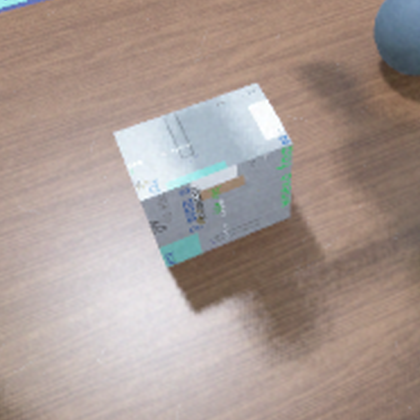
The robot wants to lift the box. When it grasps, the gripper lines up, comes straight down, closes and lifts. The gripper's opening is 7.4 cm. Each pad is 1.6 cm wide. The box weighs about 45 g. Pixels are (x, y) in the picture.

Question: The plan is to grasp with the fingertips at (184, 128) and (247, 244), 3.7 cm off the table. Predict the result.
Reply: It's held firmly, and lifts cleanly.
